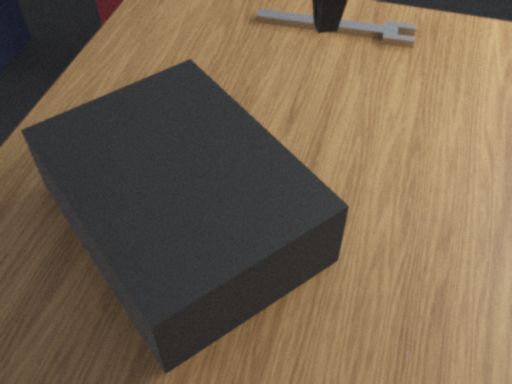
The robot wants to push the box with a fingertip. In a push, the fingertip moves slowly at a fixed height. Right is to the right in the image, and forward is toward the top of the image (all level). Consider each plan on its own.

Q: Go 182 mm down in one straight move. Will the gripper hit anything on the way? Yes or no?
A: Yes

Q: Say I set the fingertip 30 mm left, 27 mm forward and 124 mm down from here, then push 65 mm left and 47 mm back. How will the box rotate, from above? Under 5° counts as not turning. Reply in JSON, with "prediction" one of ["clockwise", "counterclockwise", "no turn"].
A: {"prediction": "no turn"}

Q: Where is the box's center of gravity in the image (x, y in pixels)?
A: [179, 195]

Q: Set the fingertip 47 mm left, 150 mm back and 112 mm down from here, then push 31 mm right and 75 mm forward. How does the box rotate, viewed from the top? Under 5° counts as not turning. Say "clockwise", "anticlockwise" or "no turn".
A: anticlockwise

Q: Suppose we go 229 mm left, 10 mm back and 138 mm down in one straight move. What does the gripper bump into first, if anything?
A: The box

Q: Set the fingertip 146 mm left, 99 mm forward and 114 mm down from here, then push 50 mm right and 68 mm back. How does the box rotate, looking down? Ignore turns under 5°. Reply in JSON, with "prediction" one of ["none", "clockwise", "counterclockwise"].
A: {"prediction": "clockwise"}
